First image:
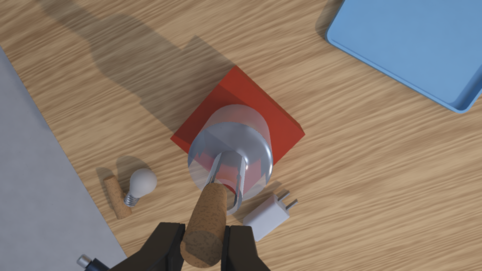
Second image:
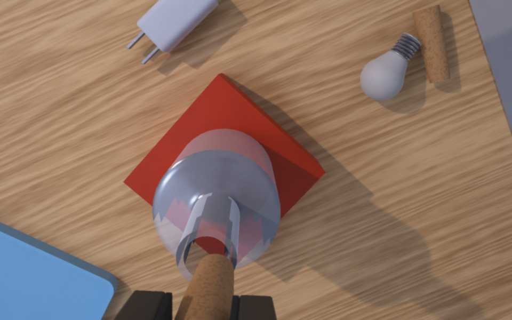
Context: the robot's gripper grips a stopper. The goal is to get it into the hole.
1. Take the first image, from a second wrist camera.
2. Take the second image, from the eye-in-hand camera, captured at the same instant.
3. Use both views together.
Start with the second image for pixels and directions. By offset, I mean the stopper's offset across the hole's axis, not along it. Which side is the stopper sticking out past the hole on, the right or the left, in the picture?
right

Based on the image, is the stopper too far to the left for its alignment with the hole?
No

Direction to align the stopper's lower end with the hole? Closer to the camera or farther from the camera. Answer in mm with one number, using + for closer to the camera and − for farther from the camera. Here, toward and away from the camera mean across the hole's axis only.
3

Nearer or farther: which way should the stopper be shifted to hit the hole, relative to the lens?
Nearer
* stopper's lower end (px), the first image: (214, 194)
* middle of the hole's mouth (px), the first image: (221, 197)
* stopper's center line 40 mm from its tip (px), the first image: (203, 240)
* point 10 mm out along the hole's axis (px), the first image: (219, 207)
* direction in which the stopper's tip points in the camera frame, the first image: [0.02, -0.27, 0.96]
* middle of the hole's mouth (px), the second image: (206, 258)
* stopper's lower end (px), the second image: (215, 271)
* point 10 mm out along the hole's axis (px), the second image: (203, 270)
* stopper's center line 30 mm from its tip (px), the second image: (204, 317)
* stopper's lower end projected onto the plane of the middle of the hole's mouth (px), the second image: (216, 267)
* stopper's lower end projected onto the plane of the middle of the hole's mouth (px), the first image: (215, 191)
